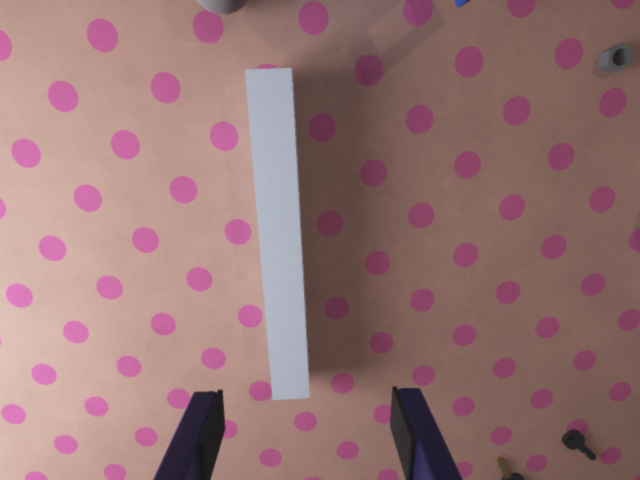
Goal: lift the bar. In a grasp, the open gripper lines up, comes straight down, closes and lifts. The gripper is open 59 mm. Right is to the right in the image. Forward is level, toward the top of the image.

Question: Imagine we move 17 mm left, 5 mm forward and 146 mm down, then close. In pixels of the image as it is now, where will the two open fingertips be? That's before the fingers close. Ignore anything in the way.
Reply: (245, 265) and (324, 264)

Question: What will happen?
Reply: It's held firmly, and lifts cleanly.

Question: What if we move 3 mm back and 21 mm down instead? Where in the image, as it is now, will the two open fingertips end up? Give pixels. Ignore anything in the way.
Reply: (236, 380) and (379, 378)

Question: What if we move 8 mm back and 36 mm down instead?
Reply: (243, 369) and (372, 367)
